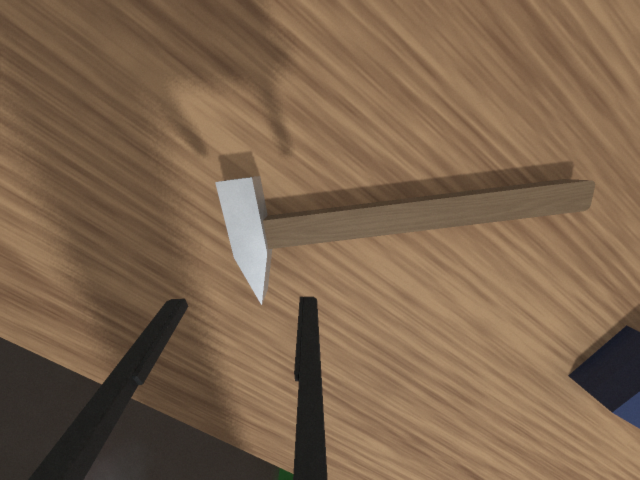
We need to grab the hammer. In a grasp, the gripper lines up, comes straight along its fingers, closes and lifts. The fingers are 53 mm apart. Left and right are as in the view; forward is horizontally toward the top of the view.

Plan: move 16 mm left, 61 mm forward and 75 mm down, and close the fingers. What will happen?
The fingers miss it, and close on air.

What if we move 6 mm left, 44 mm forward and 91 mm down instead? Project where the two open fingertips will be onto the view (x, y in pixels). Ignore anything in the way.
[229, 189] and [297, 188]

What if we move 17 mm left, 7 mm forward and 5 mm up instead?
[139, 294] and [259, 292]
